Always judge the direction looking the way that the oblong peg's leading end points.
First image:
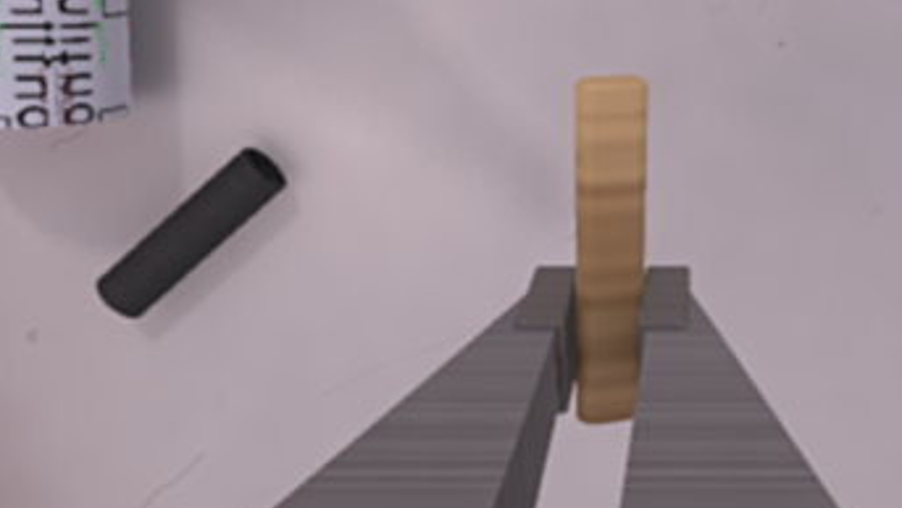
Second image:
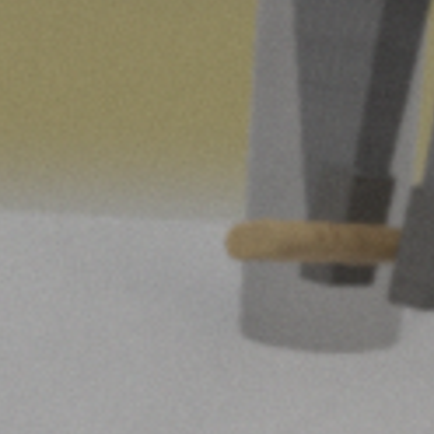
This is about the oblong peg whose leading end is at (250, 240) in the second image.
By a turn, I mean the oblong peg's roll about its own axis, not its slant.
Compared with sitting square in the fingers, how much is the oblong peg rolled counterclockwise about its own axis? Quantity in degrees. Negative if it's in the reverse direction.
-19
